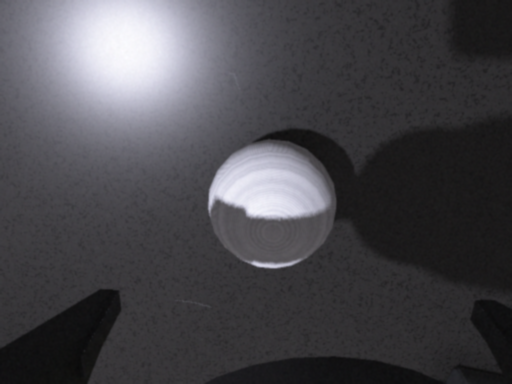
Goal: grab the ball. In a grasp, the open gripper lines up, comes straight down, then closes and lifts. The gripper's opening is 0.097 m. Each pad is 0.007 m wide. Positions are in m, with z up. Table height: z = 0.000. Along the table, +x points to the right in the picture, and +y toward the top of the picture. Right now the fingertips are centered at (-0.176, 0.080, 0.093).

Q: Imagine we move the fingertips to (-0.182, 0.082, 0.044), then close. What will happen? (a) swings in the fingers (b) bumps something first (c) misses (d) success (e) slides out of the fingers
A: e

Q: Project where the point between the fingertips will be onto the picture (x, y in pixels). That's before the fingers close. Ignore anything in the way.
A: (272, 220)

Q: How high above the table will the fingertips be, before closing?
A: 0.044 m

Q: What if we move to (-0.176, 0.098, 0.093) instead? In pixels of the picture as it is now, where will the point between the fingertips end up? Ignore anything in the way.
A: (297, 249)
